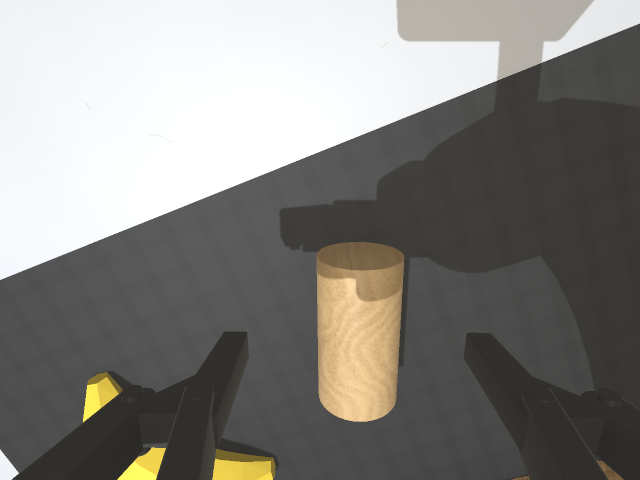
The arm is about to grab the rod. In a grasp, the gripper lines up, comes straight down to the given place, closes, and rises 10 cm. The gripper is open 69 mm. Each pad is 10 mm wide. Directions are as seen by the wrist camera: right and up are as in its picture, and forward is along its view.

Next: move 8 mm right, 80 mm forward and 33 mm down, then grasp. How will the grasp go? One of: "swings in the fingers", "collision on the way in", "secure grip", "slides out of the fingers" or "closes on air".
secure grip
